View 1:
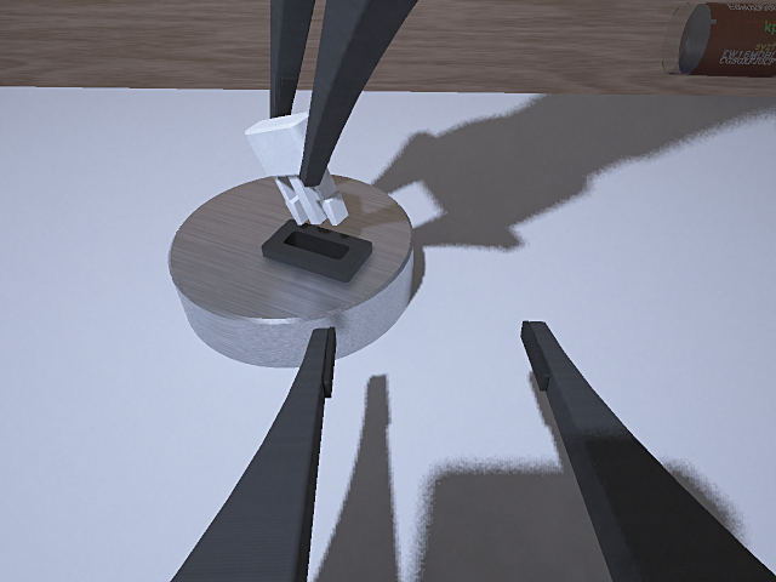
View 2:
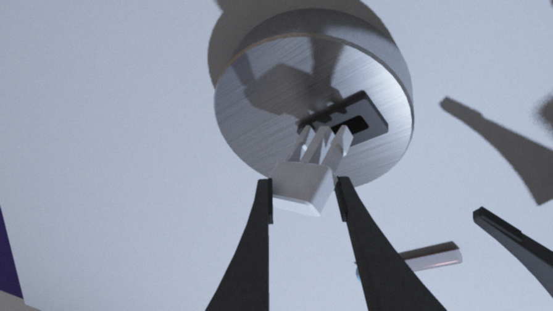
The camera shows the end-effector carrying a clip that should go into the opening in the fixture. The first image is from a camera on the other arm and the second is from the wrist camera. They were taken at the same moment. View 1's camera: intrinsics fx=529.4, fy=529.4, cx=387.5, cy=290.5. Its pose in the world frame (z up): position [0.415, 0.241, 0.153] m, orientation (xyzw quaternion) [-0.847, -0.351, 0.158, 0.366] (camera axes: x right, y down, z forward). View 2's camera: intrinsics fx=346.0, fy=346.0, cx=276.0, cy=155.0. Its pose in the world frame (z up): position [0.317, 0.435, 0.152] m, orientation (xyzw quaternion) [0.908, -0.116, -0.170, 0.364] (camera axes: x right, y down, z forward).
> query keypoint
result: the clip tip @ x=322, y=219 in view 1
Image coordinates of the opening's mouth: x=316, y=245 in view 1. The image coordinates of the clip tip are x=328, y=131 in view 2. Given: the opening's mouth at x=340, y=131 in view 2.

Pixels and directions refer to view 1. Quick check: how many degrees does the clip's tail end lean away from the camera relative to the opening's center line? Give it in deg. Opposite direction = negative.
13
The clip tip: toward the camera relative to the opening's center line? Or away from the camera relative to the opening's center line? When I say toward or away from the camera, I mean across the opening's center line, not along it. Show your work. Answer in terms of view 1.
View 1: tip at x=322, y=219, opening at x=316, y=245
View 2: tip at x=328, y=131, opening at x=340, y=131
Let g be the gap along the axis, d the offset away from view 1's camera, and s the offset to the right in view 1
s ≈ 3.4 mm
In view 1 it looks 9.2 mm out along the axis: 0.79 g + 0.61 d - 0.01 s = 9.2
In view 2 it looks -5.2 mm across the axis (right is positive): -0.96 d + 0.28 s = -5.2
Solving: g = 6.7 mm, d = 6.4 mm
Answer: Away
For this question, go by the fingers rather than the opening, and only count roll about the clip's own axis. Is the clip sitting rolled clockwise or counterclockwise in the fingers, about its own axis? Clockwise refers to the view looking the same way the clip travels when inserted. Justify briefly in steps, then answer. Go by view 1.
Across its tip, its midline runs from x=316, y=225 to x=328, y=214
Square in the fingers, that would run from x=313, y=224 to x=331, y=215
So it's rolled about 36° counterclockwise
Answer: Counterclockwise
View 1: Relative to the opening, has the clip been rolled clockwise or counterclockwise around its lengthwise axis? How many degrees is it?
Clockwise, 9 deg
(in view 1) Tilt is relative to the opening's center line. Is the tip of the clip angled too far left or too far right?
Too far right
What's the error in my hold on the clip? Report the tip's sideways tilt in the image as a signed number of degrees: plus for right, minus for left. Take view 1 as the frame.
18°
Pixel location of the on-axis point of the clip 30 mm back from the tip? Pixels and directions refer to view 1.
x=287, y=147
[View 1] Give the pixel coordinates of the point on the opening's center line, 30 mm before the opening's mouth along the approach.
x=307, y=175
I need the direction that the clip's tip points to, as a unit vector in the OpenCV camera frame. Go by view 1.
[0.35, 0.78, 0.52]
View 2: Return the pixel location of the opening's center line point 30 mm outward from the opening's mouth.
x=333, y=179
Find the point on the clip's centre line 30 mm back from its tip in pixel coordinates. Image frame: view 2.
x=297, y=186
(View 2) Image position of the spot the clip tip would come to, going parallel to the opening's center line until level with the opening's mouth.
x=330, y=121
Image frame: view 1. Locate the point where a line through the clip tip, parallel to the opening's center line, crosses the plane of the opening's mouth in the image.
x=324, y=234
